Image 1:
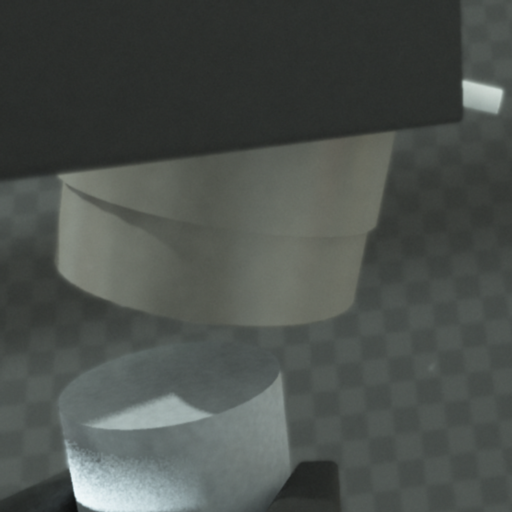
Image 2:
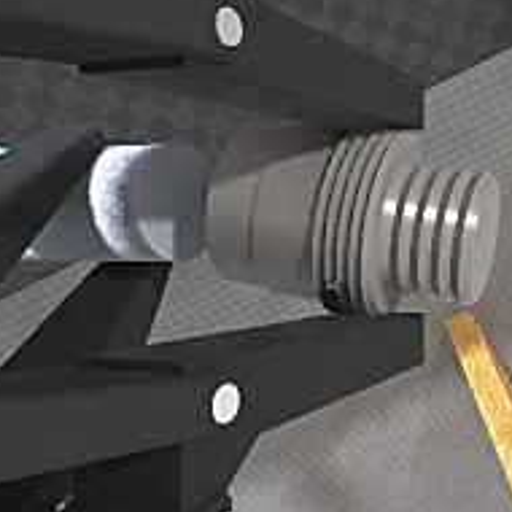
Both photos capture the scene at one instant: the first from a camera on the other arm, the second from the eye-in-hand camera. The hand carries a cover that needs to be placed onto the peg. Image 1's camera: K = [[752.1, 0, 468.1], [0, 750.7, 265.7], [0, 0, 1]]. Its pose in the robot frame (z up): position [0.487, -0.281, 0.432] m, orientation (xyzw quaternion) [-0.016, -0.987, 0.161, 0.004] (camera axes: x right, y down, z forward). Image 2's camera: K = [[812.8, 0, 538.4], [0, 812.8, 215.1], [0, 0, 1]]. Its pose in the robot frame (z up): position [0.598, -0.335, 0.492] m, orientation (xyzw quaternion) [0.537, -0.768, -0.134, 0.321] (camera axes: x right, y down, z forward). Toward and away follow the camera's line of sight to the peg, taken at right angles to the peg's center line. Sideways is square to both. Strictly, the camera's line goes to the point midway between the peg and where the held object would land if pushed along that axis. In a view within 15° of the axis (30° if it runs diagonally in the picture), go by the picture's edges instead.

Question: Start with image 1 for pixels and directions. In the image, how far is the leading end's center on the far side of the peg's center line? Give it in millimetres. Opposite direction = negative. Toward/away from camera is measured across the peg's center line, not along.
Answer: 2.9
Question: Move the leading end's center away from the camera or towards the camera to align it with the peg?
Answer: Towards
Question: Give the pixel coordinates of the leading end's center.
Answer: (214, 275)
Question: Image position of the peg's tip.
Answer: (174, 379)
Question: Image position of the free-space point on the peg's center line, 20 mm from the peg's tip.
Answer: (147, 194)
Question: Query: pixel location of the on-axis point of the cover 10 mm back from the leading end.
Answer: (228, 186)
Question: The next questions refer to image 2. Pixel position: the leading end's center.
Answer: (247, 202)
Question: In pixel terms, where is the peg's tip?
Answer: (181, 202)
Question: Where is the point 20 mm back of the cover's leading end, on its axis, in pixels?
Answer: (348, 218)
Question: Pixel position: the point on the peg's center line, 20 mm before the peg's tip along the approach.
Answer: (272, 201)
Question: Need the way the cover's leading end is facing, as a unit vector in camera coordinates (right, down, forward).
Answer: [-0.98, -0.15, 0.12]
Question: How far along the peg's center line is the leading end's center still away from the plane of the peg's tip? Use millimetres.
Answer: 10.0 mm
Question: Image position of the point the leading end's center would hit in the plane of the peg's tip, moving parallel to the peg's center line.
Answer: (204, 202)
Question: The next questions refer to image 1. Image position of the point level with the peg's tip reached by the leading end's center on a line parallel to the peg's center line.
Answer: (224, 361)
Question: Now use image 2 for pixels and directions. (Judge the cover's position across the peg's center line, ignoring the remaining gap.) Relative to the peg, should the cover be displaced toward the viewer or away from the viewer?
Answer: Toward the viewer
